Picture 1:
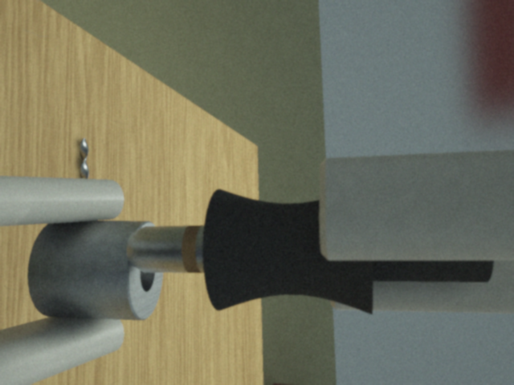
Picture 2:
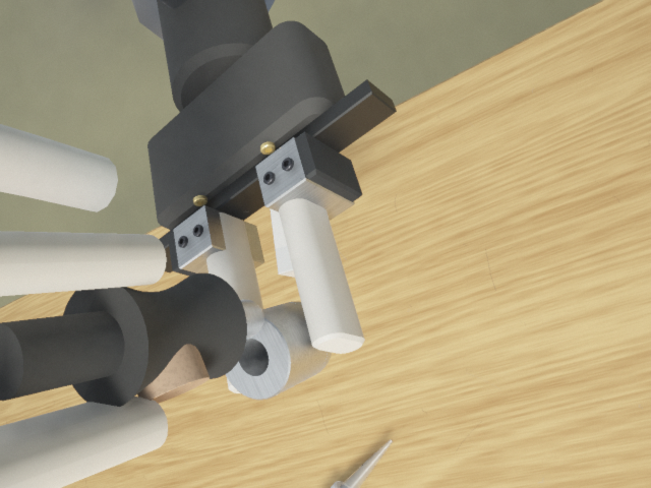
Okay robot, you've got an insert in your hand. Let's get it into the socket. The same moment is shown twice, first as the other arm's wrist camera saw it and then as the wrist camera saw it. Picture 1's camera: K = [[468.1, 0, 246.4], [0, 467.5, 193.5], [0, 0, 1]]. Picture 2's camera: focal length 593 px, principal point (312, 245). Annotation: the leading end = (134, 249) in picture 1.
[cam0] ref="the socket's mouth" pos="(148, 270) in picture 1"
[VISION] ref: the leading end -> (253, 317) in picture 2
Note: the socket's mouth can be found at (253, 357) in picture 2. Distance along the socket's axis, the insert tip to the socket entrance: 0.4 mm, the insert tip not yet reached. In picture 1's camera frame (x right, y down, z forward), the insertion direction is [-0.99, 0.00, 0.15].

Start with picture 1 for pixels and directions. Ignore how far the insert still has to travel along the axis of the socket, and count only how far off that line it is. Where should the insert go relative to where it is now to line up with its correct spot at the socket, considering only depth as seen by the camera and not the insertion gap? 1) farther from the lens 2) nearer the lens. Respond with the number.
1

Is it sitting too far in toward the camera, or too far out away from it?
Too far in toward the camera

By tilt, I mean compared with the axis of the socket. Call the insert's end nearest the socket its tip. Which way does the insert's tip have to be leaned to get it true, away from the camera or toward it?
Toward
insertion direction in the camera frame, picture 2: [0.50, -0.07, 0.86]

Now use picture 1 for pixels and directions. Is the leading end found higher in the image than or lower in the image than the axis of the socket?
higher

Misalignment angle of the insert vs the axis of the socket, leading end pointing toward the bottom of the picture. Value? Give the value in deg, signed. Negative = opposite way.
1
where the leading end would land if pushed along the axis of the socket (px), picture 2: (254, 316)
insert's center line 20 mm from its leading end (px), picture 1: (219, 248)
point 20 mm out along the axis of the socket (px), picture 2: (205, 376)
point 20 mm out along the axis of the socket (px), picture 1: (227, 272)
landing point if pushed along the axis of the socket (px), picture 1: (132, 249)
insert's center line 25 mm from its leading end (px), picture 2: (191, 328)
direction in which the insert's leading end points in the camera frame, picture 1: [-0.98, 0.03, 0.21]
